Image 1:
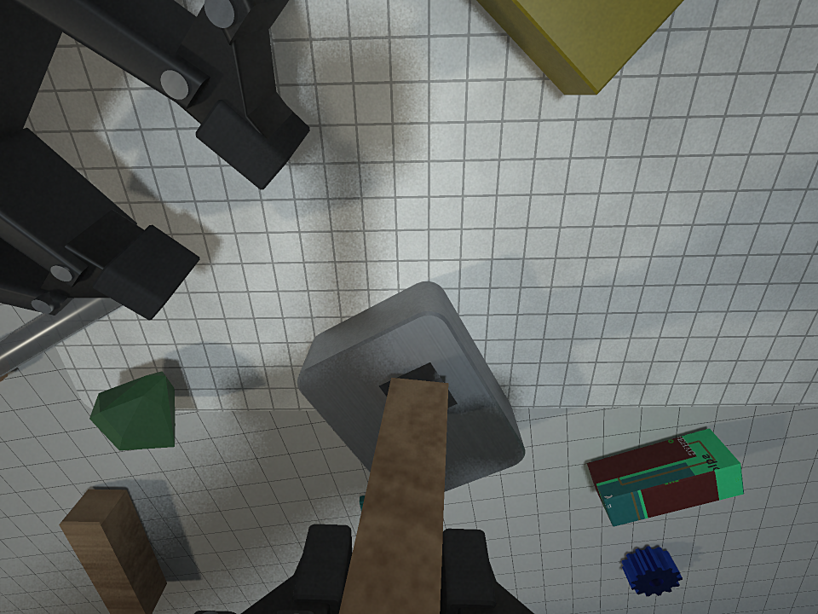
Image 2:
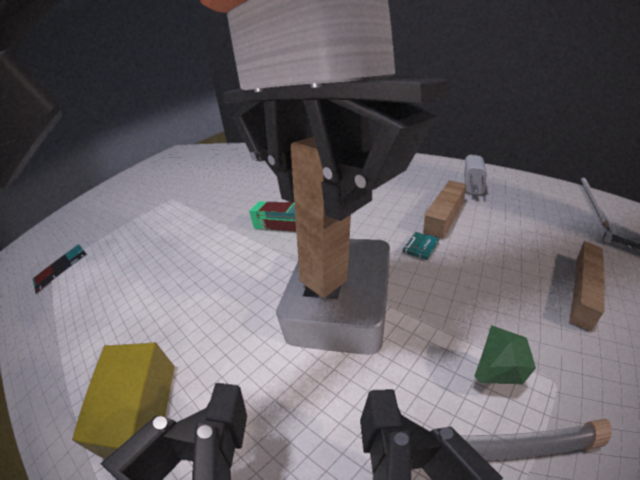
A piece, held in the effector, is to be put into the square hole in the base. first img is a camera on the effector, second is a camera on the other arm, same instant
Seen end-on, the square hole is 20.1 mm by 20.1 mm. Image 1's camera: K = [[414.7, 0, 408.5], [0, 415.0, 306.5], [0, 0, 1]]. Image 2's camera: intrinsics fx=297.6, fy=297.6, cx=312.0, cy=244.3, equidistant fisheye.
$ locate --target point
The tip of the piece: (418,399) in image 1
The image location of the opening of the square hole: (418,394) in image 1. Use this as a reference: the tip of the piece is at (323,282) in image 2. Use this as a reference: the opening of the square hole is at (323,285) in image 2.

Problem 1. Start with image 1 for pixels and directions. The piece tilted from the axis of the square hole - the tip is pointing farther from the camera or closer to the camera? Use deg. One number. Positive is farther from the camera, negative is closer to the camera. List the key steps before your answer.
If it were straight, the piece would be seen about 40° from end-on
It's seen about 43° from end-on
Its back end leans 43 - 40 = 3° farther from the camera, so its tip points closer to the camera
Answer: -3

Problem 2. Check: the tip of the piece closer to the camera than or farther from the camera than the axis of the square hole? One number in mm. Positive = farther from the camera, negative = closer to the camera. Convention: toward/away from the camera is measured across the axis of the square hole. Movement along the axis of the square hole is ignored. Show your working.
Image 1: tip at (418,399), square hole at (418,394)
Image 2: tip at (323,282), square hole at (323,285)
Let g be the gap along the axis, d the offset away from image 1's camera, and s the offset to the right in image 1
s ≈ 0.0 mm
In image 1 it looks 1.6 mm out along the axis: 0.63 g + 0.78 d = 1.6
In image 2 it looks 0.0 mm across the axis (right is positive): 0.72 d - 0.69 s = 0.0
Solving: g = 2.5 mm, d = 0.0 mm
Answer: 0.0

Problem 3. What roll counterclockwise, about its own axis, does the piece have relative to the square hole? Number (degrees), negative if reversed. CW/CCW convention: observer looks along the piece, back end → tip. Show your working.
Across its tip, its midline runs from (394,397) to (443,402)
Matched to the square hole, that would run from (397,407) to (440,392)
So it's rolled about 32° clockwise
Answer: -32

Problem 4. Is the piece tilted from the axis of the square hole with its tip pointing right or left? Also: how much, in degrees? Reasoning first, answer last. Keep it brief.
Tip at (418,399)
50 mm back along its center line: (400,546)
If it were straight, that would be at (421,540)
The difference has a component of 21.0 px left
At about 4.26 px/mm, that's 21.0 / 4.26 = 4.9 mm
Its back end leans asin(4.9 / 50) = 6° that way, so its tip points right
Answer: 6° right
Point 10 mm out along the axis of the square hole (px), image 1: (418,414)
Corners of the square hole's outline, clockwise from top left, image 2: (311,272), (344,274), (337,299), (302,296)
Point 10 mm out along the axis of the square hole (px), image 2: (321,272)
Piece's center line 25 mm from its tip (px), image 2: (323,246)
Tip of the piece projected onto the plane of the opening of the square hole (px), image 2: (323,285)
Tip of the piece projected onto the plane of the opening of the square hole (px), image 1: (418,395)
